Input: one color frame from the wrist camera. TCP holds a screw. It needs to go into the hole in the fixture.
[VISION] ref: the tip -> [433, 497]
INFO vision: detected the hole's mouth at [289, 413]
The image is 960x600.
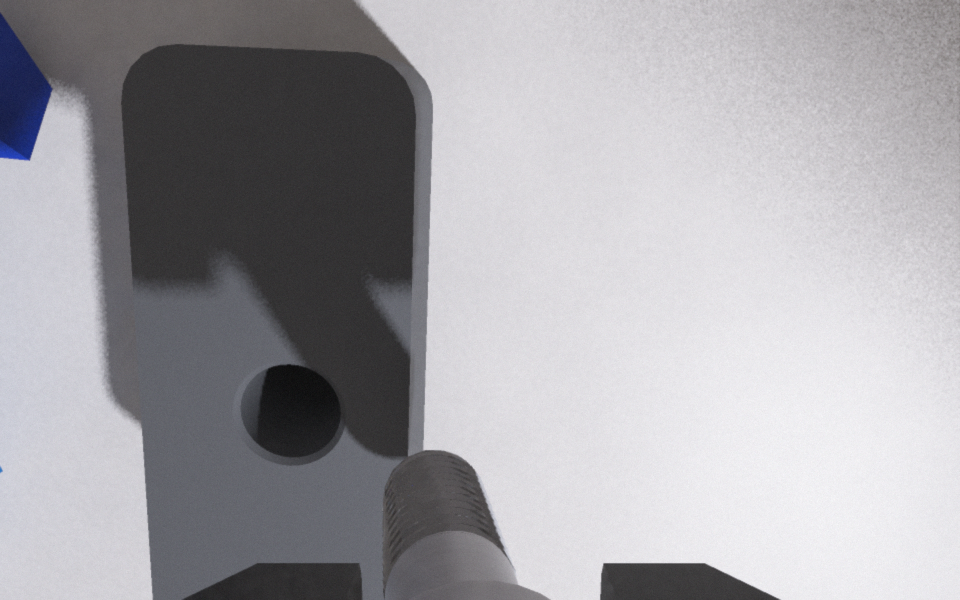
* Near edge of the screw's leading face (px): [448, 450]
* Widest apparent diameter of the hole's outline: 102 px
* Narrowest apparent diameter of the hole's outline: 92 px
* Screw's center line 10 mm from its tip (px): [441, 540]
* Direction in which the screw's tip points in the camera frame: [-0.12, -0.11, 0.99]
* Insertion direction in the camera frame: [0.00, -0.25, 0.97]
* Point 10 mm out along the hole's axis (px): [264, 456]
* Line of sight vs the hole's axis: 26 degrees
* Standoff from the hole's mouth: 7.9 mm
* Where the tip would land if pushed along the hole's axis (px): [437, 460]
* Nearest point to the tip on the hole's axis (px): [270, 446]
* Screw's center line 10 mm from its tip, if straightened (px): [426, 555]

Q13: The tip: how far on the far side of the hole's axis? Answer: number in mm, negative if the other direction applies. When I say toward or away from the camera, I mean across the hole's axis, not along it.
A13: 0.0

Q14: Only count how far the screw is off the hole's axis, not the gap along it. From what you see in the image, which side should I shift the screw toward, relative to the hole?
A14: The left

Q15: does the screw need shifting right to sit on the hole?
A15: no

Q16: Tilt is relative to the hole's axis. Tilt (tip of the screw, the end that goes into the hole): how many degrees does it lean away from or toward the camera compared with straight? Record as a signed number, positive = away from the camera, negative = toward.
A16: 10°

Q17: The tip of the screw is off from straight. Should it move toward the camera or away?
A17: toward

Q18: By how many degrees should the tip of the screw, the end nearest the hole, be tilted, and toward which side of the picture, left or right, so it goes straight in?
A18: 4° to the right
